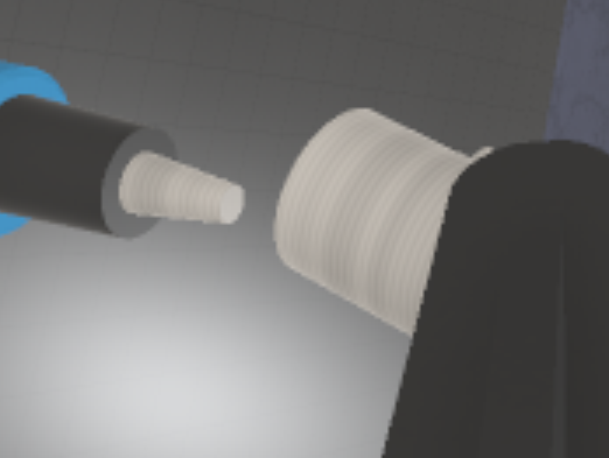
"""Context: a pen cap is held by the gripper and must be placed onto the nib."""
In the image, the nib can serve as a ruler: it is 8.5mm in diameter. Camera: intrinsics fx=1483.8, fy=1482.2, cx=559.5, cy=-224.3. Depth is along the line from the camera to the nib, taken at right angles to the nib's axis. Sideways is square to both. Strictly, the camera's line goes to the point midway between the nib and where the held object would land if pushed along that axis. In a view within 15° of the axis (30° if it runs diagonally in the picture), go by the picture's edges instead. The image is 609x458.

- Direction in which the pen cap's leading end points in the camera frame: [-0.84, -0.26, 0.48]
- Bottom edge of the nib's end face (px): (226, 223)
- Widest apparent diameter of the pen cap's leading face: 176 px
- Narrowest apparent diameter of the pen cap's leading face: 86 px
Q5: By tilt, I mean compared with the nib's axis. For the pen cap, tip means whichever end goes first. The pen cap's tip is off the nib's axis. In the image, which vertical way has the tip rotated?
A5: Up
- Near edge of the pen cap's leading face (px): (285, 176)
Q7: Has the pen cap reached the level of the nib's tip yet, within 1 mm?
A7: No
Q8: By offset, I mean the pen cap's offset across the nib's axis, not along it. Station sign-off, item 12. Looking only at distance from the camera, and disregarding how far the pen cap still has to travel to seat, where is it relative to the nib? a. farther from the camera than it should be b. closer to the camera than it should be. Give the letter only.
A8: a
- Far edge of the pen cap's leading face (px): (371, 197)
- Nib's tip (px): (232, 204)
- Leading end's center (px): (330, 187)
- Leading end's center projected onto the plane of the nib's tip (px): (275, 174)
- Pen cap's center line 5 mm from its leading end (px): (386, 216)
